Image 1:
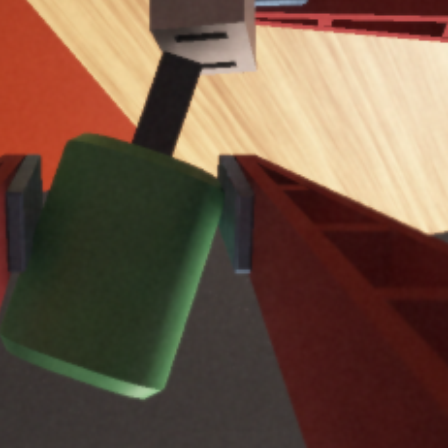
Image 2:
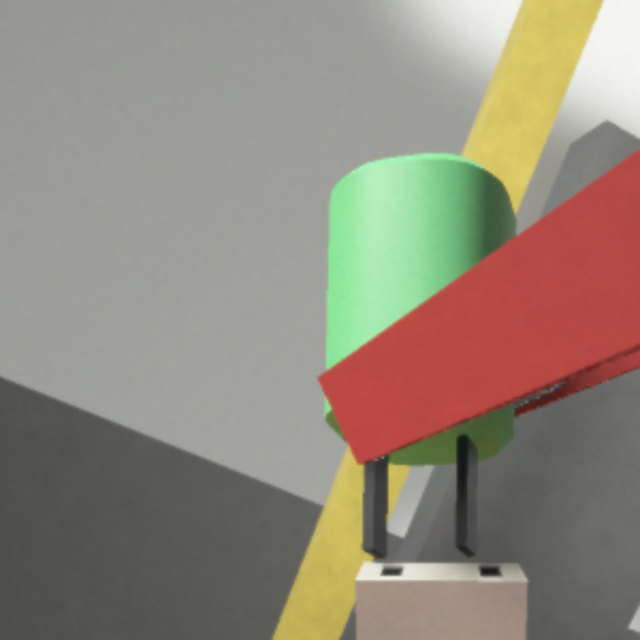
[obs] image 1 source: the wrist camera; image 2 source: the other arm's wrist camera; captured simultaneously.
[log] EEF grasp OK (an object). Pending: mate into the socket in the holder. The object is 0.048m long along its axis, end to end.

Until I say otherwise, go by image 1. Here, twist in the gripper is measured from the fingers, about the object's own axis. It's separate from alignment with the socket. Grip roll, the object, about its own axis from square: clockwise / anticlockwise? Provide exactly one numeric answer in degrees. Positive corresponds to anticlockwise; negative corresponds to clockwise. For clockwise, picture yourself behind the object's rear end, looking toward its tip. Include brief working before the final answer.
Across its tip, its midline runs from [161, 62] to [199, 75]
Square in the fingers, that would run from [161, 63] to [199, 75]
So it's rolled about 0°
Answer: 0
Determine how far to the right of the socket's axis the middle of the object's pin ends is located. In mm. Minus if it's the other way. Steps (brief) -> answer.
Tip at [180, 69], socket at [206, 52]
Gap along the axis ≈ 1.4 mm
Pushed straight in, it lands at [180, 60]
Its miss has a component of 26.5 px to the left
Scale that way ≈ 6.55 px/mm
Offset = 26.5 / 6.55 = 4.0 mm
Answer: -4.0
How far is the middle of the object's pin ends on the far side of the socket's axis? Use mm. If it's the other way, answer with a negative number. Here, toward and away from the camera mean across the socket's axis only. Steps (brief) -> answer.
Image 1: tip at [180, 69], socket at [206, 52]
Image 2: tip at [419, 554], socket at [441, 571]
Let g be the gap along the axis, d the offset away from image 1's camera, and s the offset to the right in image 1
s ≈ -4.0 mm
In image 1 it looks 2.5 mm out along the axis: 0.94 g + 0.34 d + 0.01 s = 2.5
In image 2 it looks -2.9 mm across the axis (right is positive): -0.99 d - 0.15 s = -2.9
Solving: g = 1.4 mm, d = 3.5 mm
Answer: 3.5
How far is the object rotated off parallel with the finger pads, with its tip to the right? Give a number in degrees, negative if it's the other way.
19
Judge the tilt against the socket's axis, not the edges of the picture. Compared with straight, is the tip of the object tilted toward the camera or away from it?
The tip is tilted 2° toward the camera.
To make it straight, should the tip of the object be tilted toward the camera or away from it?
The tip should be tilted 2° away from the camera.
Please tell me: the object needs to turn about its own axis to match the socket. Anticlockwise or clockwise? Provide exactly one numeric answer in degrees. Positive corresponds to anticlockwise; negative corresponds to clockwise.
14
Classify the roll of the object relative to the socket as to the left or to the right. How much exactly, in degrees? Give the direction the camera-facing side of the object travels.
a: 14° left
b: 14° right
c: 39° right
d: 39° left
b
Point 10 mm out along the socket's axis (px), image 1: [207, 116]
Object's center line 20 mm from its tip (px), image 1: [139, 190]
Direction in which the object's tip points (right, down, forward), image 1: [0.32, -0.94, 0.13]
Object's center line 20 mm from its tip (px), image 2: [422, 408]
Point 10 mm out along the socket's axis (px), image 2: [441, 493]
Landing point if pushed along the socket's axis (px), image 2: [419, 565]
